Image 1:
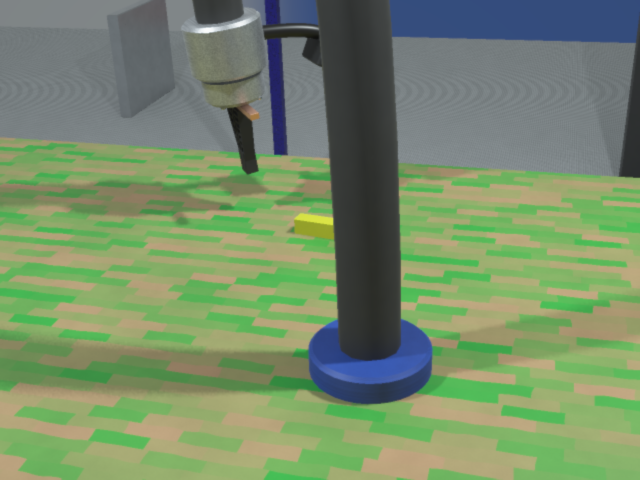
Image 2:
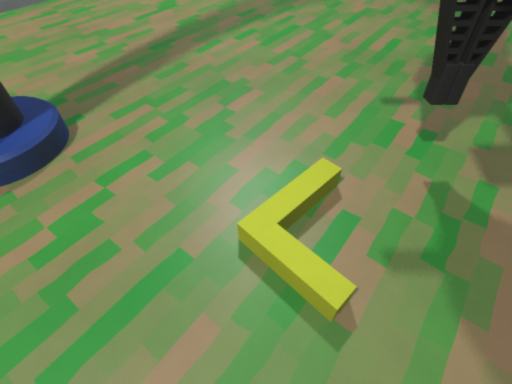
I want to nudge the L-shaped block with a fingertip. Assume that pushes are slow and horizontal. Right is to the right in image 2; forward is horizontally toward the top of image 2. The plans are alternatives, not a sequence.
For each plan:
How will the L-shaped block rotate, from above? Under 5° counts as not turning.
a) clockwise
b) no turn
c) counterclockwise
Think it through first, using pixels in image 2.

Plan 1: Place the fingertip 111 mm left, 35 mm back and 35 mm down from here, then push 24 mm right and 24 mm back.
Center of mass: (295, 226)
Path: (262, 182) to (303, 211)
Looking along the push, its line passes 10 mm left of the center of mass.
Pushing on the left turns it clockwise.
Answer: a

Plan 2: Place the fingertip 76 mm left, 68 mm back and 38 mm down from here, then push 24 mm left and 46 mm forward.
Center of mass: (295, 226)
Path: (324, 227) to (277, 171)
Looking along the push, its line passes 14 mm right of the center of mass.
Pushing on the right turns it counterclockwise.
Answer: c
